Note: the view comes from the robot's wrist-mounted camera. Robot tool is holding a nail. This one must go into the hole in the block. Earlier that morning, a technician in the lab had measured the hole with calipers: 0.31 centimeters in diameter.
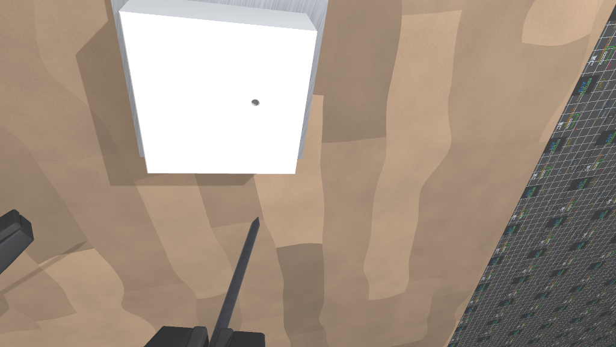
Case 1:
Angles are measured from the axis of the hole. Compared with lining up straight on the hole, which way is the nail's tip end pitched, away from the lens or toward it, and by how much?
Away from the lens, 12°
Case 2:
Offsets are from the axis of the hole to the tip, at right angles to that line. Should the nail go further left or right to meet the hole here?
right
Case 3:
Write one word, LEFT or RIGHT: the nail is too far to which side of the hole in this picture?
LEFT
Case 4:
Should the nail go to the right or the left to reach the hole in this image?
The right
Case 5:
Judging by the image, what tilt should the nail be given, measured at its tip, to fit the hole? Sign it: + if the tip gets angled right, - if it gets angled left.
-13°
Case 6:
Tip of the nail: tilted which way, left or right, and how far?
13° to the right
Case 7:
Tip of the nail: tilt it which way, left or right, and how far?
13° to the left
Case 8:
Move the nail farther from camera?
No
